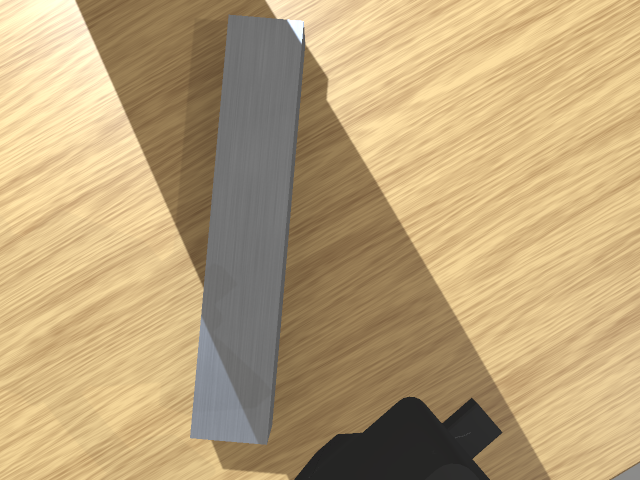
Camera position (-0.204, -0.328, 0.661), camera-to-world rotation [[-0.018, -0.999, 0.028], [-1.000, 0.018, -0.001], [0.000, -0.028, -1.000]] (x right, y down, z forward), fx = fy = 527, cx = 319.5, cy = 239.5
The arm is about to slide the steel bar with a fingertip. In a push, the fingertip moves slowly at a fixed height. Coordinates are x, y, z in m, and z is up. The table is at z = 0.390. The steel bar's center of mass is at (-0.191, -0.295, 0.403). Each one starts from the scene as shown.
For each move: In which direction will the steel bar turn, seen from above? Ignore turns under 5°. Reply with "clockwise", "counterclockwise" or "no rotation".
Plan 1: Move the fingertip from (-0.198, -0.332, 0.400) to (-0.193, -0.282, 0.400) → clockwise
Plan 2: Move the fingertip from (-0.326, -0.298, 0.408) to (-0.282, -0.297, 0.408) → no rotation
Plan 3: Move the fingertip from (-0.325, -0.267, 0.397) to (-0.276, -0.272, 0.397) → no rotation
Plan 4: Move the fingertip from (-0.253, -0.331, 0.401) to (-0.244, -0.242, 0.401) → clockwise
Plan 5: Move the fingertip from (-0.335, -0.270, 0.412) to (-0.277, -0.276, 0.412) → no rotation
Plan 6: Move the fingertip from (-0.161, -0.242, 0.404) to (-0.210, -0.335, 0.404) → clockwise
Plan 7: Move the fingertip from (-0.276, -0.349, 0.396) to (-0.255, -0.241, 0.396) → clockwise
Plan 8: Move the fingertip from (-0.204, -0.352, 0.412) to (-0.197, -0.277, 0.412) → clockwise
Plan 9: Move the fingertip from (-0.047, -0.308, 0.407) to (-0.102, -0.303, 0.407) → no rotation
